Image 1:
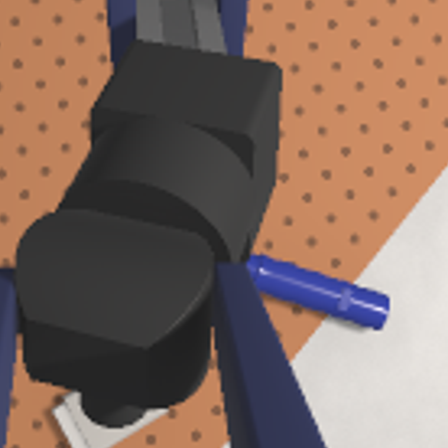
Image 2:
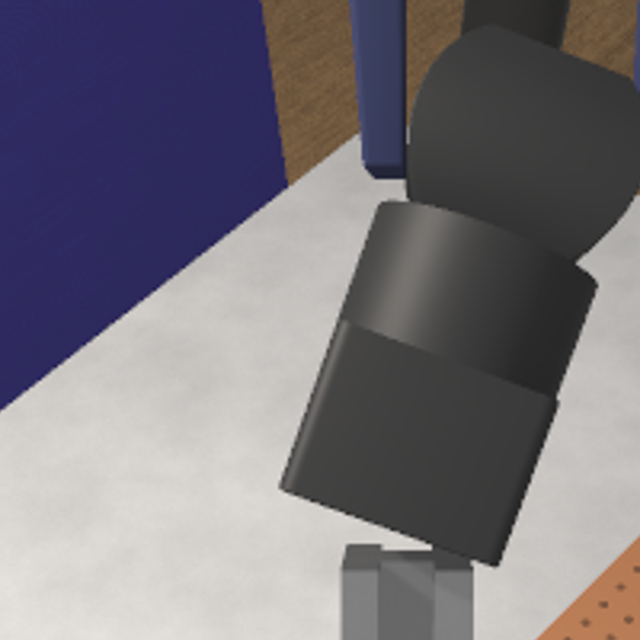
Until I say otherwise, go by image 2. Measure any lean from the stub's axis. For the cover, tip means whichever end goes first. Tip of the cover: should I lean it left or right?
Right.
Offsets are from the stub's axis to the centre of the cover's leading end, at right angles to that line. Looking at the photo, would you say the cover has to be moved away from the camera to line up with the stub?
Yes
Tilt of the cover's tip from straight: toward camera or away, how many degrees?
Toward, 7°
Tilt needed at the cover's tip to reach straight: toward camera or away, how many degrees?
Away, 7°
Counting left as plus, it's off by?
2.5 mm
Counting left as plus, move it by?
-2.5 mm
